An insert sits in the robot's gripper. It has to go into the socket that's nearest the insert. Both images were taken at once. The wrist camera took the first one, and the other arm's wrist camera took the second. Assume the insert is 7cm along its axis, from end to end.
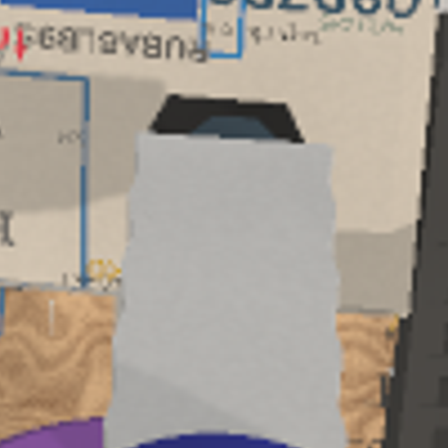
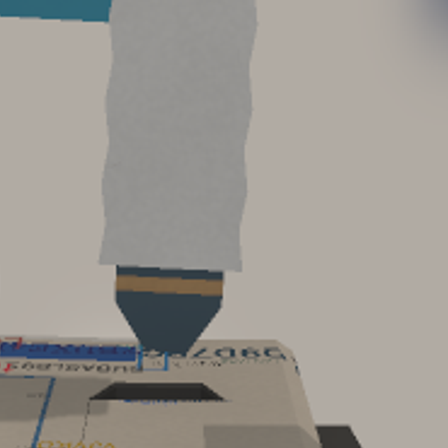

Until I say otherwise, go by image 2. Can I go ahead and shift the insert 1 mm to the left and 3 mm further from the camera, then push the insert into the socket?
No. That move goes the wrong way. Swing the insert's rear end 2.2° to the left, pivoting on its tip. Move the insert 1 mm to the left and 3 mm nearer to the camera. Then guide it straight in.
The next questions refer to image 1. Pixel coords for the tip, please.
(234, 124)
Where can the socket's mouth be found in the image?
(226, 127)
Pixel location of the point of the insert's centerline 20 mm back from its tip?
(228, 266)
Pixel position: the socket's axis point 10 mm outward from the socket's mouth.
(218, 191)
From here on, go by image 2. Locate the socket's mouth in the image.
(158, 391)
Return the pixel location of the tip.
(166, 349)
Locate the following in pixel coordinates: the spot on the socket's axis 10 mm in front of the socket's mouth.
(159, 305)
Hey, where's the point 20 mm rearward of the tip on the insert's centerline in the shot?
(175, 173)
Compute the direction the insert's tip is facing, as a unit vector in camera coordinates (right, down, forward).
[-0.05, 1.00, 0.02]
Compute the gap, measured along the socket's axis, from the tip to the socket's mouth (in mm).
4
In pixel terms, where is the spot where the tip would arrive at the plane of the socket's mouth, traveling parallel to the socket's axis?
(165, 383)
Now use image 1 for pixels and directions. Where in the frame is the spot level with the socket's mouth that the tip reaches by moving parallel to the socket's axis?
(237, 99)
